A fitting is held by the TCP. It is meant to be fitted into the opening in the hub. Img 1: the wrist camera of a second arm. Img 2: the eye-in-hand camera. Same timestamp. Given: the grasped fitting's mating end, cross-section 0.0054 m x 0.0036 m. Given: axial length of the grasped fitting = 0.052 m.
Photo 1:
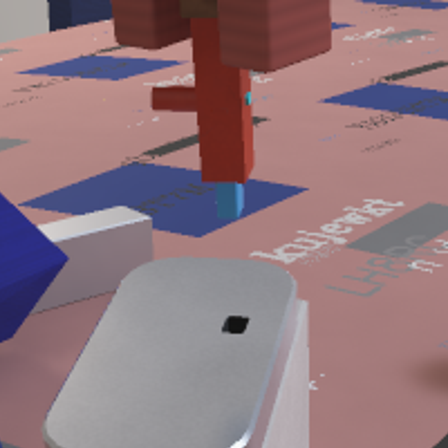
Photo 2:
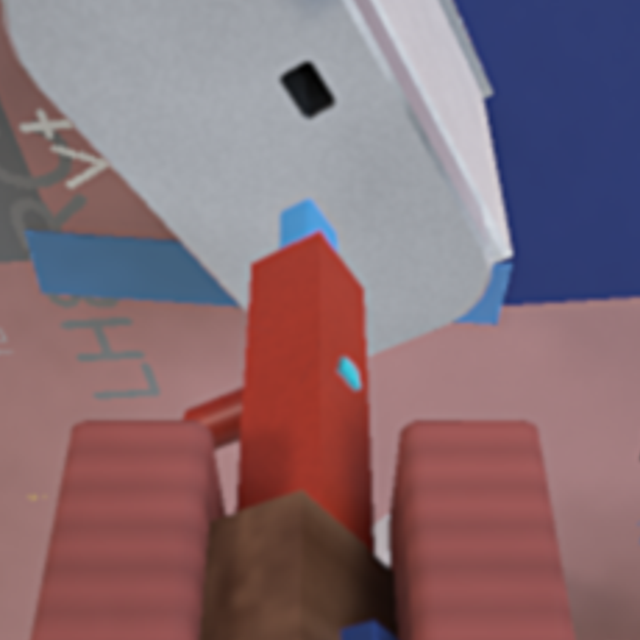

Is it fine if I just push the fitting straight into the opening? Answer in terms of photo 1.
Yes. It's lined up and straight, so slide it straight in.

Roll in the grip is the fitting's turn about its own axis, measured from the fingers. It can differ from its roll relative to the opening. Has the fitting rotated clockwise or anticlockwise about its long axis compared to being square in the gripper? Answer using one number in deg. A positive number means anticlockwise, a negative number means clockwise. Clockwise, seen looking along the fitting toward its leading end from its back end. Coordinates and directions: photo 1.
31
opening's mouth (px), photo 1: (235, 324)
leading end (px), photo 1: (230, 212)
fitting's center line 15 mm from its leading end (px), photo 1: (225, 130)
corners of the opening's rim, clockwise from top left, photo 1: (227, 316), (249, 317), (243, 333), (221, 332)
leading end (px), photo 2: (309, 223)
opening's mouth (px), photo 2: (308, 90)
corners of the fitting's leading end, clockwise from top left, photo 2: (278, 211), (310, 195), (339, 235), (308, 250)
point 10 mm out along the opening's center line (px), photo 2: (308, 146)
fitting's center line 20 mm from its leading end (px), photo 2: (307, 383)
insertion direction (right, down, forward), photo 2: [-0.02, -0.84, 0.54]
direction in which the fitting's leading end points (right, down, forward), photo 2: [-0.01, -0.84, 0.54]
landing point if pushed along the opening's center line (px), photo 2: (309, 90)
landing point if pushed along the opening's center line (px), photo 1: (236, 324)
